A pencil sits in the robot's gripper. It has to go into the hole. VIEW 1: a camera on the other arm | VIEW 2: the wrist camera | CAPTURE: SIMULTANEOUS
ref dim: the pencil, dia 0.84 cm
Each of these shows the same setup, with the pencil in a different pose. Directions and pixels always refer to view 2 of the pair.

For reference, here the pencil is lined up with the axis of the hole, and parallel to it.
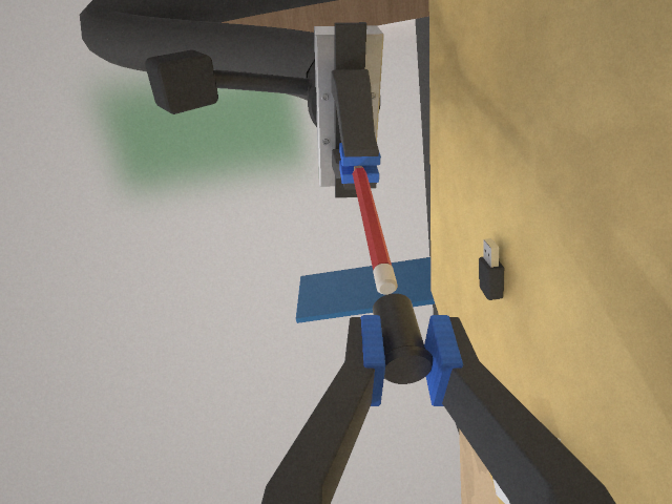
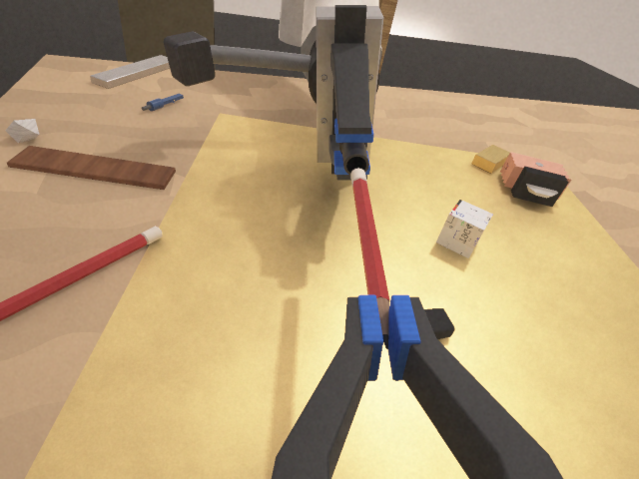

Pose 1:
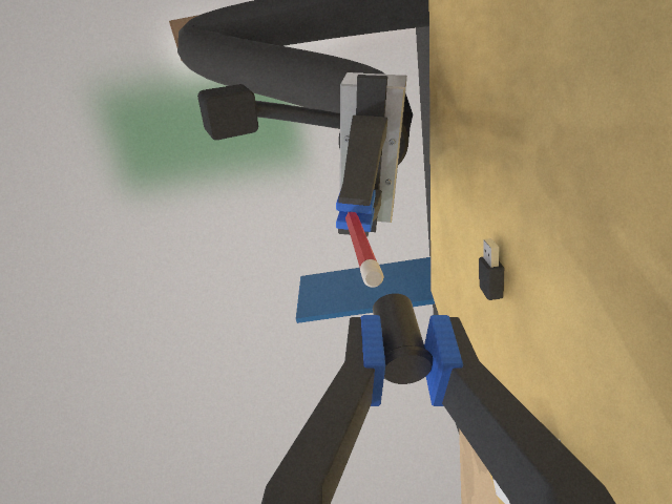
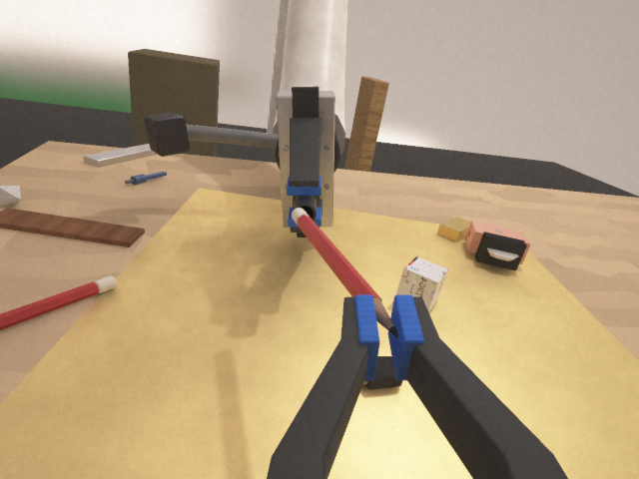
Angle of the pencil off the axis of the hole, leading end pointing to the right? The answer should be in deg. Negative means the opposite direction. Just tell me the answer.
-19
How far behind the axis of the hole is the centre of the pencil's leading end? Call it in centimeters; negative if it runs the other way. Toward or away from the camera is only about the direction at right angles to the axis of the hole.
-0.50
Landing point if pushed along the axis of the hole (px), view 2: (298, 206)
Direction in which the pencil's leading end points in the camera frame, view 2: [-0.34, -0.41, 0.85]

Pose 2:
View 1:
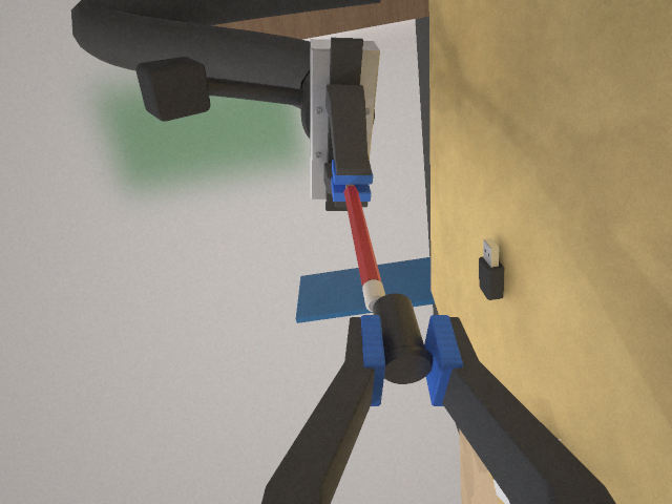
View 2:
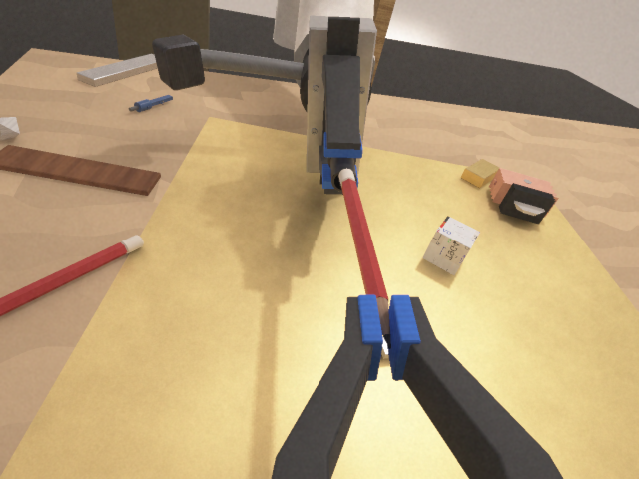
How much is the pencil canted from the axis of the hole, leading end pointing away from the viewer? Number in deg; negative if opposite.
-1
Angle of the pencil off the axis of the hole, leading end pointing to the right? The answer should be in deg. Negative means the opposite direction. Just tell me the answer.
-4
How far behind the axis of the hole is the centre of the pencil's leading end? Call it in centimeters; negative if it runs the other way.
-0.54
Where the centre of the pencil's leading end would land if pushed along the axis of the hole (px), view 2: (345, 172)
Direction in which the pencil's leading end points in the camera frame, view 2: [-0.07, -0.63, 0.77]
